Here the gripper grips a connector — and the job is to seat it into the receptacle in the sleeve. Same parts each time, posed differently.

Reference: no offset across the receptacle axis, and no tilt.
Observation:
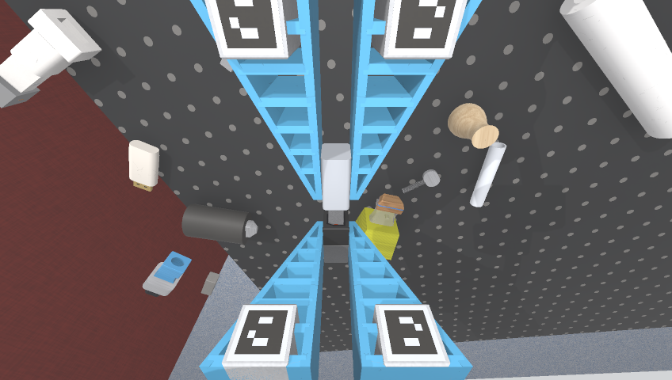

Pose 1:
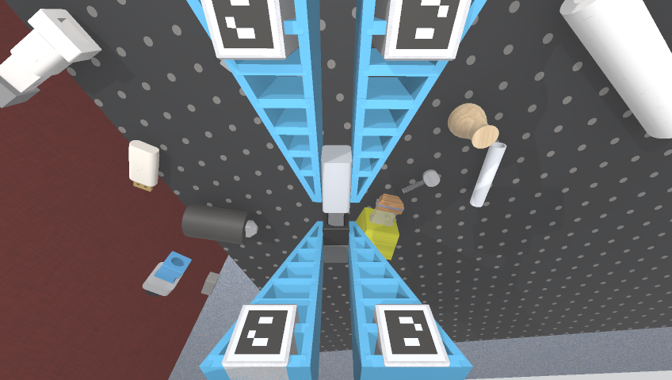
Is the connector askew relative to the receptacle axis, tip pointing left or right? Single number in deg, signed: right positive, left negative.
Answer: 0
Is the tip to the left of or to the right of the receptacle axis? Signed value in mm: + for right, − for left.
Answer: 0
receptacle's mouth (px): (336, 218)
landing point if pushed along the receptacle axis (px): (335, 220)

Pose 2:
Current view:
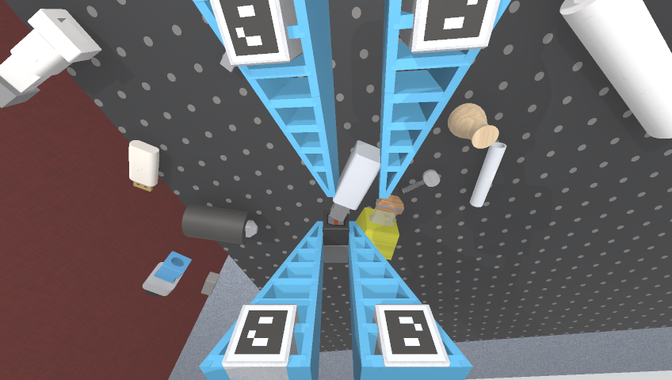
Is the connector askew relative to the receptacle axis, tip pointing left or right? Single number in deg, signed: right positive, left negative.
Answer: -20
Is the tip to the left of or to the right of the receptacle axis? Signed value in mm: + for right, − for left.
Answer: 0
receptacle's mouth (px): (336, 218)
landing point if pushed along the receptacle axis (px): (336, 216)

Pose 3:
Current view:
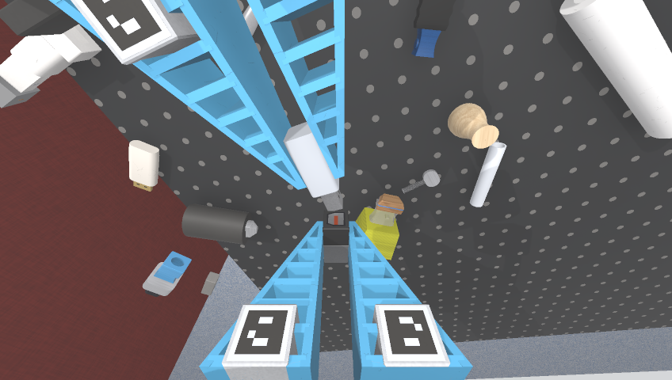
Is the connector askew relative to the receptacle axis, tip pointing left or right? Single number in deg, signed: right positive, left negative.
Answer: 20
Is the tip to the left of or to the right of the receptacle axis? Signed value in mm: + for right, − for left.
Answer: 0
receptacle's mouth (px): (336, 218)
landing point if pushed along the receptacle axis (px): (335, 223)

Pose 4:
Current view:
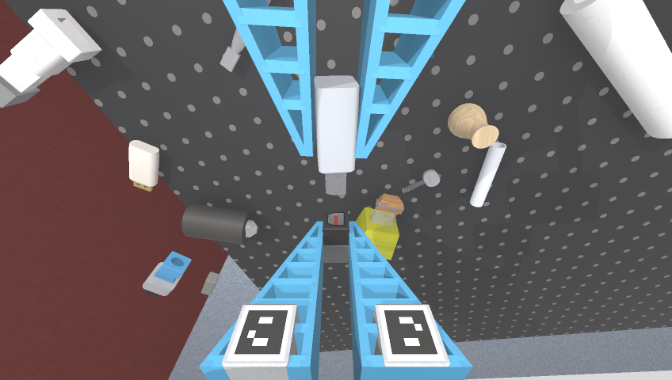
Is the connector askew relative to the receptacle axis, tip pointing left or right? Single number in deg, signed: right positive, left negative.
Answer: 0
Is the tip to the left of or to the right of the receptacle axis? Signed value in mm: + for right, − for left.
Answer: 0
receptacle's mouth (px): (336, 218)
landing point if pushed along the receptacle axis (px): (335, 238)
